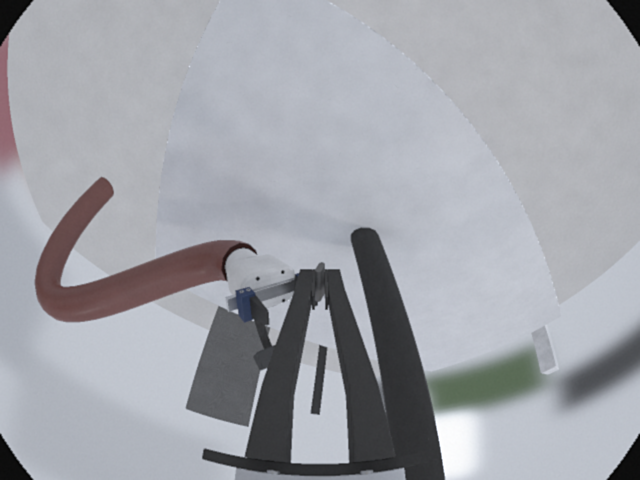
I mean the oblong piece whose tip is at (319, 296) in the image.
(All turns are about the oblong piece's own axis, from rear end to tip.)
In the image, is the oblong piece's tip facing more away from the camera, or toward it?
away
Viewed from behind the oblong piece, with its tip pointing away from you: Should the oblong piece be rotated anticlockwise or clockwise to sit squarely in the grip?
anticlockwise
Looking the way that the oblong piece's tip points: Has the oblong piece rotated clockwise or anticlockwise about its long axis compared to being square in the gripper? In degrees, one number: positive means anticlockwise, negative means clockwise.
-22.5
